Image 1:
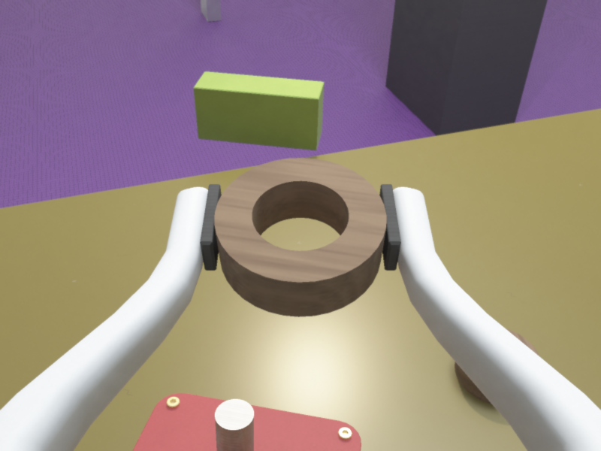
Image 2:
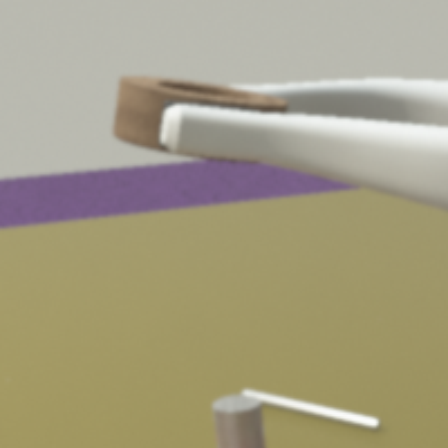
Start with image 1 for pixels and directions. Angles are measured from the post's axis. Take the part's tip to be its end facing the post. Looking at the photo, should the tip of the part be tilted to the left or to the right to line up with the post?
To the left.

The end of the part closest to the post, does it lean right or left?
It leans right.

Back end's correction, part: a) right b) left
a

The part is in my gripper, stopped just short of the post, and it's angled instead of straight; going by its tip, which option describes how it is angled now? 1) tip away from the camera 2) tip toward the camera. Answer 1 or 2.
1

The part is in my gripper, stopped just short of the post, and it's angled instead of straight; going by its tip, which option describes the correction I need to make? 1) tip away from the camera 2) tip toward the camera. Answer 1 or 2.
2

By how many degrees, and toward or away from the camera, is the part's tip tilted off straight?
15 degrees, away from the camera.

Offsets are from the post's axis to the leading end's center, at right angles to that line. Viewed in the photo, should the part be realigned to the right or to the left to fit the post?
Left

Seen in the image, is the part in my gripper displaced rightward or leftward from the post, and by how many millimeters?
Rightward, 15.0 mm

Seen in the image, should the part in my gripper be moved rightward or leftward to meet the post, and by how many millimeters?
Leftward, 15.0 mm
